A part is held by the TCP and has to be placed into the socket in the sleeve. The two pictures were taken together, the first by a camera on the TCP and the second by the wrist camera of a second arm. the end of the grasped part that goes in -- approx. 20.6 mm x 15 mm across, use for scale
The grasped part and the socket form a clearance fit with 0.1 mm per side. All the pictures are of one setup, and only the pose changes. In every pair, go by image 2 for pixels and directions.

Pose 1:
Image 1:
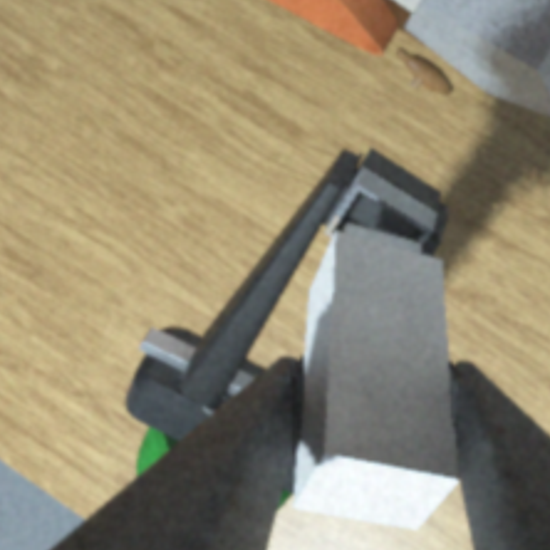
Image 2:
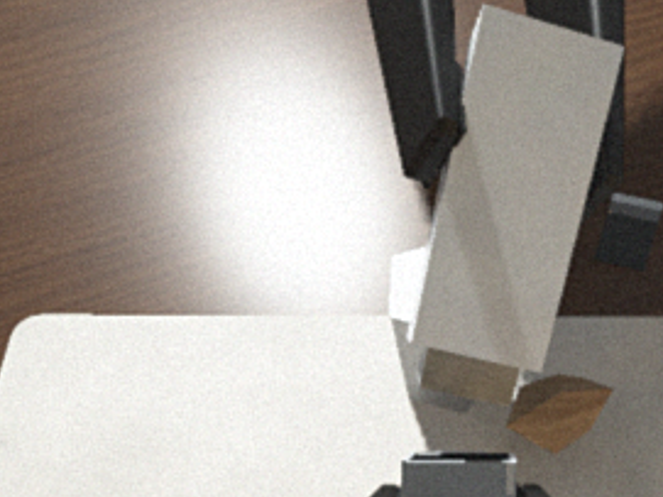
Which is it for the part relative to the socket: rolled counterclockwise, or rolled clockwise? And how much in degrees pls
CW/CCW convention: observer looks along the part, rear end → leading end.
counterclockwise, 10°
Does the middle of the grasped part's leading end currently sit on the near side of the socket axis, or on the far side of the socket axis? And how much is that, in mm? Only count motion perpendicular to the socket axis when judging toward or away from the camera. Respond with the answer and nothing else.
far side, 2.9 mm
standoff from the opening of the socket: 14.1 mm

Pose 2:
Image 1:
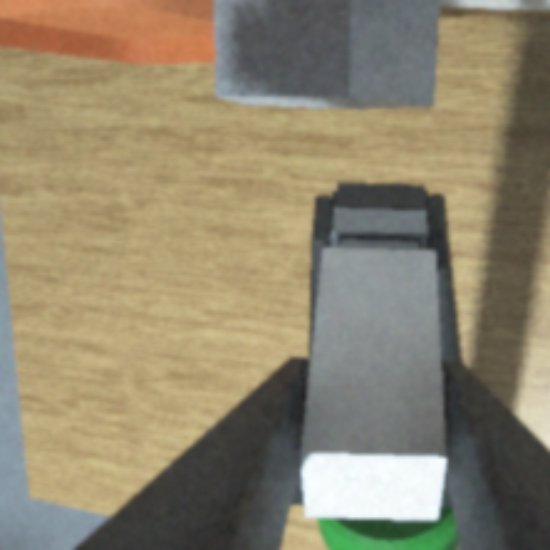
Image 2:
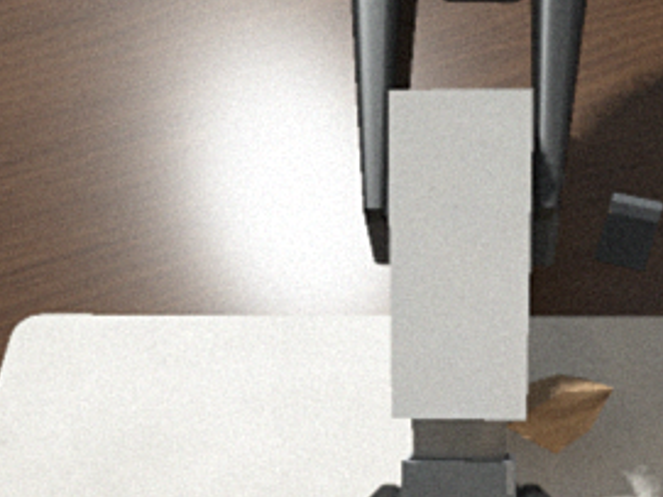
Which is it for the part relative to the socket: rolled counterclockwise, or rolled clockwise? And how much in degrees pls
0°
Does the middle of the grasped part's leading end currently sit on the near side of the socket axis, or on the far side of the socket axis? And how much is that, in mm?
0.0 mm
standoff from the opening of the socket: 0.2 mm

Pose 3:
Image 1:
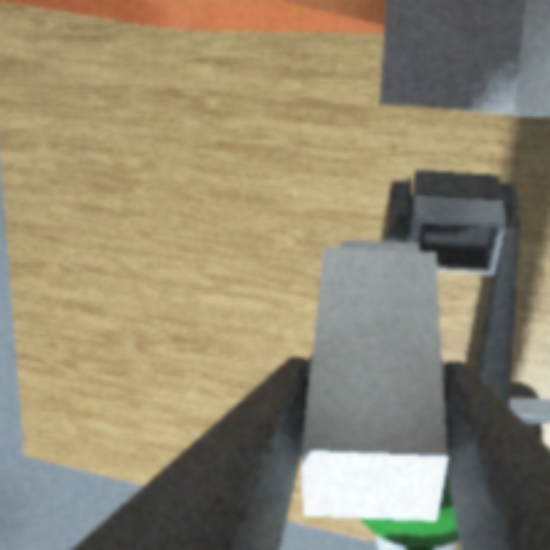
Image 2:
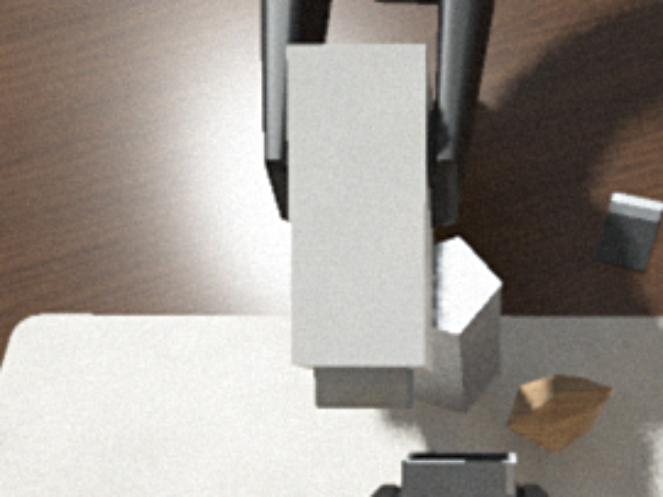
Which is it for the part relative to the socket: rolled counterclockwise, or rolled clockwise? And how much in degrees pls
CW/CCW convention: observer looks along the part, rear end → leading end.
counterclockwise, 1°
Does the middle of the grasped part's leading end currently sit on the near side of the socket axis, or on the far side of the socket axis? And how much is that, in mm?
far side, 4.5 mm
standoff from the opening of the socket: 10.5 mm

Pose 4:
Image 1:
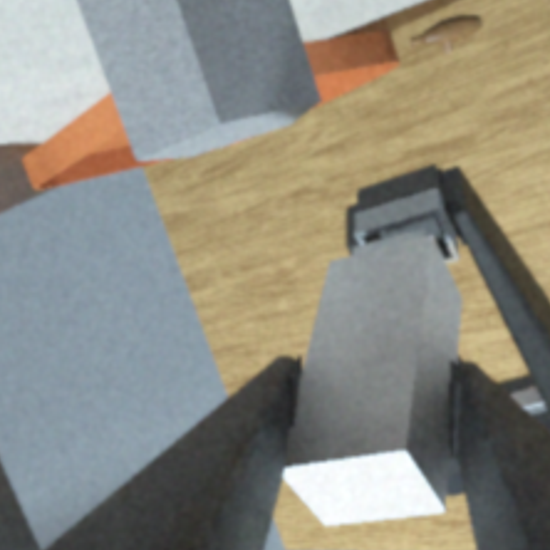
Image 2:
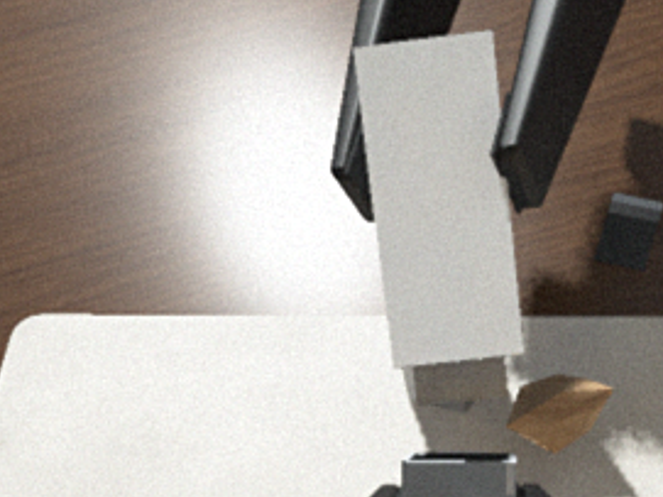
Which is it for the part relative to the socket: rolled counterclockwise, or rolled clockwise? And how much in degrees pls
counterclockwise, 2°
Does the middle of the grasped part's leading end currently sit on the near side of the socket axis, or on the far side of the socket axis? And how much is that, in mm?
far side, 6.5 mm
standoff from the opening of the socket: 12.4 mm

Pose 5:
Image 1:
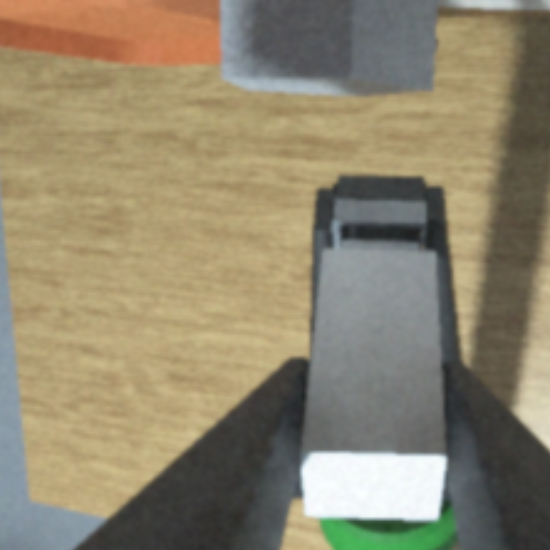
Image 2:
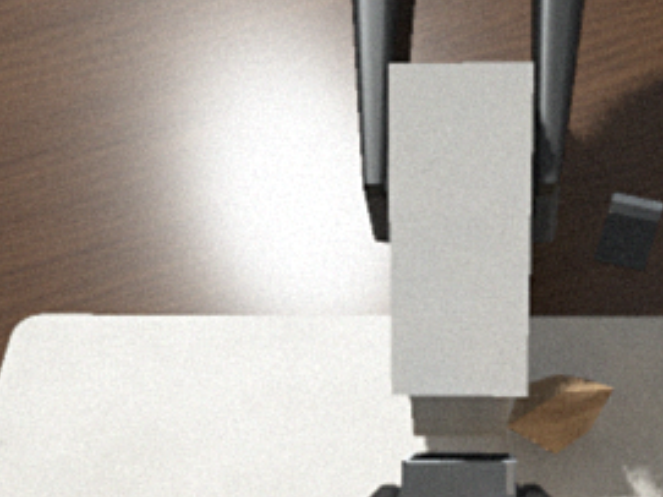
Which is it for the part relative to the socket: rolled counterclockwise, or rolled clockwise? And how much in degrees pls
0°
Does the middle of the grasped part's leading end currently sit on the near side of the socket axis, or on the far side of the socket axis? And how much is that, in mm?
0.0 mm
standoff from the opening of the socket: 5.0 mm

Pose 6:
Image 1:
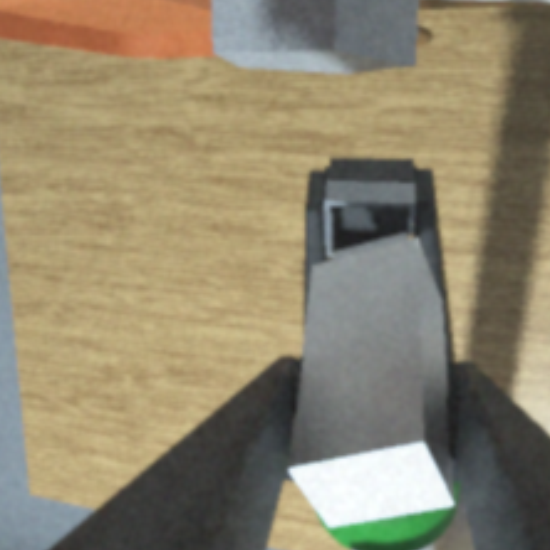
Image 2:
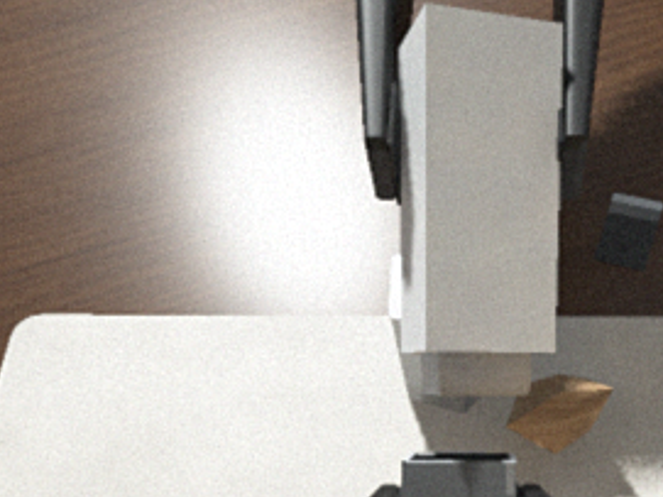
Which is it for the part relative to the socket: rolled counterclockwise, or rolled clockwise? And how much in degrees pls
counterclockwise, 20°
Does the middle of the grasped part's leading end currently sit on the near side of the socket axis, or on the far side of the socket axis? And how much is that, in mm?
near side, 0.2 mm
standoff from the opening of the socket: 14.1 mm
